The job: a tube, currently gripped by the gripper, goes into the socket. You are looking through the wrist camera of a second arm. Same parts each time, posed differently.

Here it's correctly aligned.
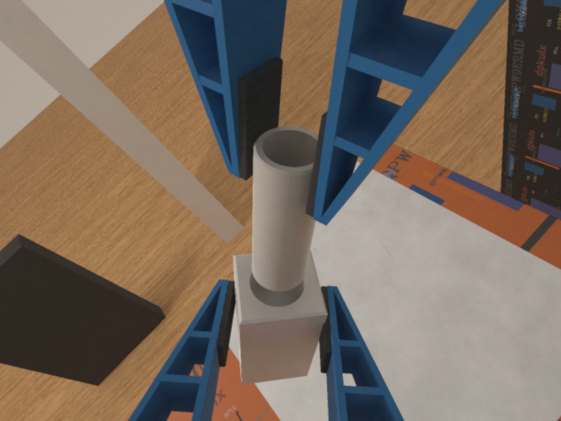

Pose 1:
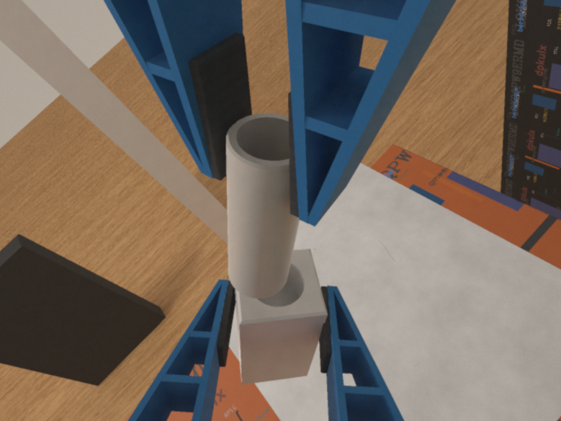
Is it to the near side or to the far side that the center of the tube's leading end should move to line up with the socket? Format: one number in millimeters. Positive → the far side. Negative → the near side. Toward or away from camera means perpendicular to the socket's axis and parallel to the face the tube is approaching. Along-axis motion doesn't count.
8
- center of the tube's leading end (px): x=258, y=271
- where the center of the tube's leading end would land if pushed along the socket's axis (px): x=257, y=301
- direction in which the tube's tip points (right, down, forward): [-0.08, 0.65, 0.75]

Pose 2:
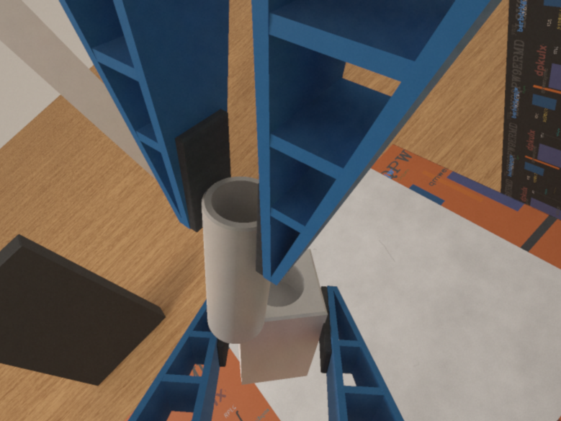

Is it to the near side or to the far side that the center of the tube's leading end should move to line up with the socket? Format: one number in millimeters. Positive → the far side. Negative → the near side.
15
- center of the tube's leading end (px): x=236, y=317
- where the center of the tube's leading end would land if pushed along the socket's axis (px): x=236, y=321
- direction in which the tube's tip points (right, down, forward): [-0.10, 0.71, 0.70]

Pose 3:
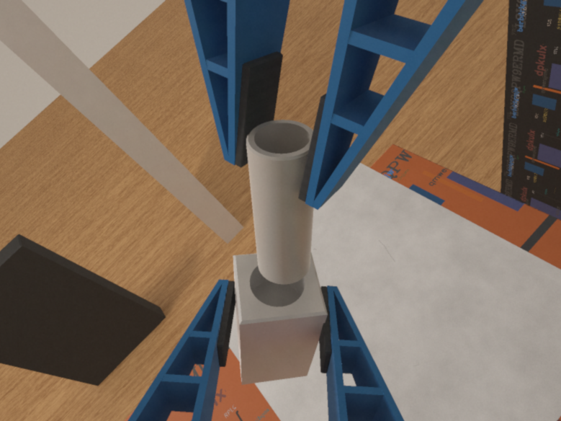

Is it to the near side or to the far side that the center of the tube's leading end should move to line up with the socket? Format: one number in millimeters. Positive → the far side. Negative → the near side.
-3
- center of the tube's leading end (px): x=284, y=262
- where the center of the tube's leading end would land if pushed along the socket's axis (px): x=282, y=273
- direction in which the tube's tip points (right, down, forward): [0.03, 0.71, 0.70]

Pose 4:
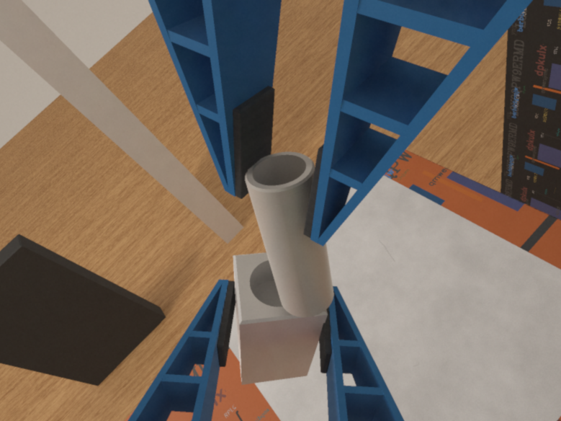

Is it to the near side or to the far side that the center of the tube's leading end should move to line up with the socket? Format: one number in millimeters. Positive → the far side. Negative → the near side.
4
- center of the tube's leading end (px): x=306, y=294
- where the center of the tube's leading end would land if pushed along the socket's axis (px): x=305, y=298
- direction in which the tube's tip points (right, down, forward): [0.19, 0.76, 0.62]

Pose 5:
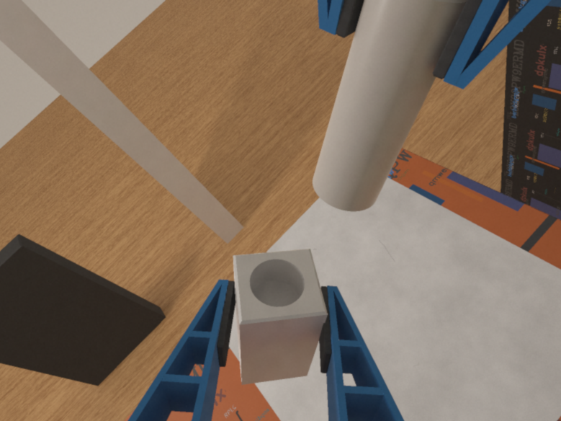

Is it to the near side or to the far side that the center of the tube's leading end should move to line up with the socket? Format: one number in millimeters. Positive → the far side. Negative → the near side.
-6
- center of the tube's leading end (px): x=345, y=186
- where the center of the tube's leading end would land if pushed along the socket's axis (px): x=321, y=275
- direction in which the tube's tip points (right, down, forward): [-0.14, 0.66, 0.74]

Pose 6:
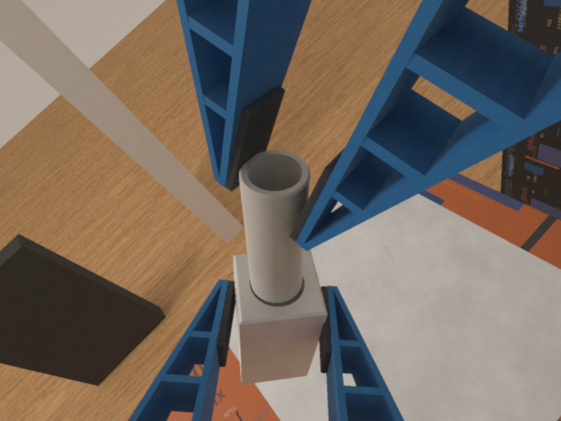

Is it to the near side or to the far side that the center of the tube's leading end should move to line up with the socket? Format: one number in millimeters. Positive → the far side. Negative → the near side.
0
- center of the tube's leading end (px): x=276, y=279
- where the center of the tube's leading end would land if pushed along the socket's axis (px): x=276, y=281
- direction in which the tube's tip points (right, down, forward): [0.01, 0.67, 0.74]

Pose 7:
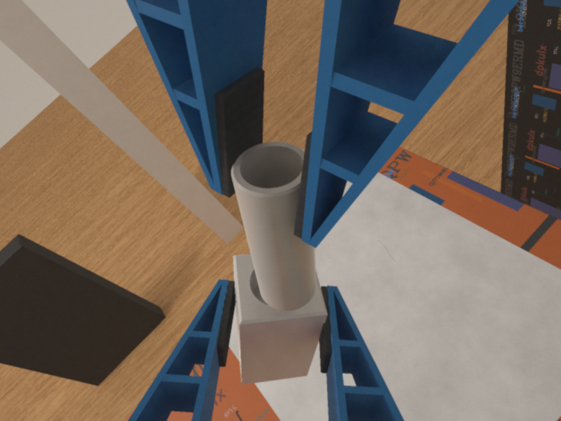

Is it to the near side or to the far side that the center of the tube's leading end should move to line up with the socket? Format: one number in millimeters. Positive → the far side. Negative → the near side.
7
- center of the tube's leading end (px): x=287, y=285
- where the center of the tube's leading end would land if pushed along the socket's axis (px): x=285, y=300
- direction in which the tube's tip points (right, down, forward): [0.10, 0.66, 0.75]
